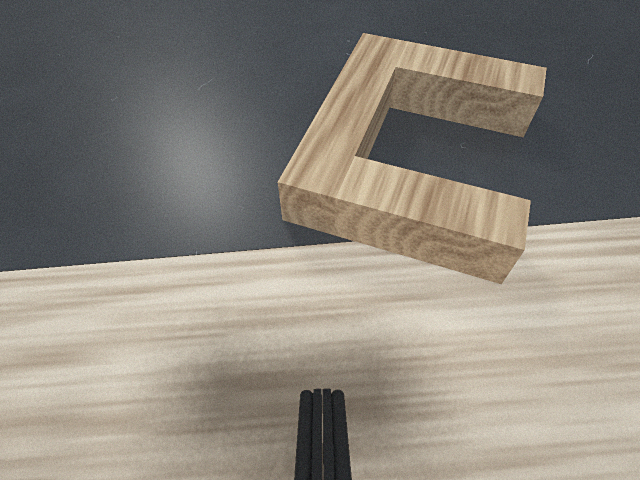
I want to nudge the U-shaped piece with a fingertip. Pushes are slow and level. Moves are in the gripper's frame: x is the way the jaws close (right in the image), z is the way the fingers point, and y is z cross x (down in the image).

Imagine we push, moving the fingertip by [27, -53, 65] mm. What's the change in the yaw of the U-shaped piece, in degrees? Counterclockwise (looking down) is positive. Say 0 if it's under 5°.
0

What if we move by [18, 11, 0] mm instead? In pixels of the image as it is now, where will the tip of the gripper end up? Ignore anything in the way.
[393, 460]

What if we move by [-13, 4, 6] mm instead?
[273, 421]

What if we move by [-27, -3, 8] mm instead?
[221, 397]

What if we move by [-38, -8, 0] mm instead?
[167, 397]
